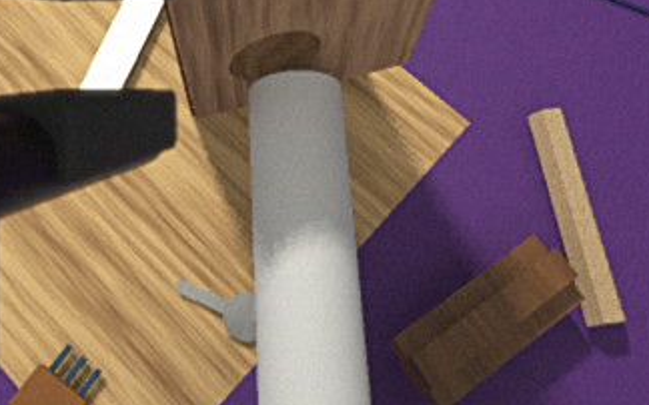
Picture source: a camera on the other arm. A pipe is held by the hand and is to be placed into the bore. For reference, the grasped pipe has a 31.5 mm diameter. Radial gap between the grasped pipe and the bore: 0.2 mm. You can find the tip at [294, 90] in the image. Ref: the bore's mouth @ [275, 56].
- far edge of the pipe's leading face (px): [299, 107]
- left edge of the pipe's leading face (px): [249, 95]
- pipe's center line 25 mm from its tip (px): [299, 161]
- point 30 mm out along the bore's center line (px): [302, 140]
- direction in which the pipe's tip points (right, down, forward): [-0.06, -0.89, 0.46]
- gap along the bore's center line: 7.6 mm
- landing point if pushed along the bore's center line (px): [288, 71]
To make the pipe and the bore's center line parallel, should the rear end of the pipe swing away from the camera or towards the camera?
away
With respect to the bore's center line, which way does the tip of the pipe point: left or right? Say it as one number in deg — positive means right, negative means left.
13.5
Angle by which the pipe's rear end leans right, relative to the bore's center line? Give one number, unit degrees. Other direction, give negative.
-13.5
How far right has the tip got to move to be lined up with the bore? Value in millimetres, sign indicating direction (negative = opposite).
-2.5
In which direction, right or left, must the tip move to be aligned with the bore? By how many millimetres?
2.5 mm left
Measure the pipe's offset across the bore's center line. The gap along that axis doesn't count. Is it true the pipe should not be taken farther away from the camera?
Yes
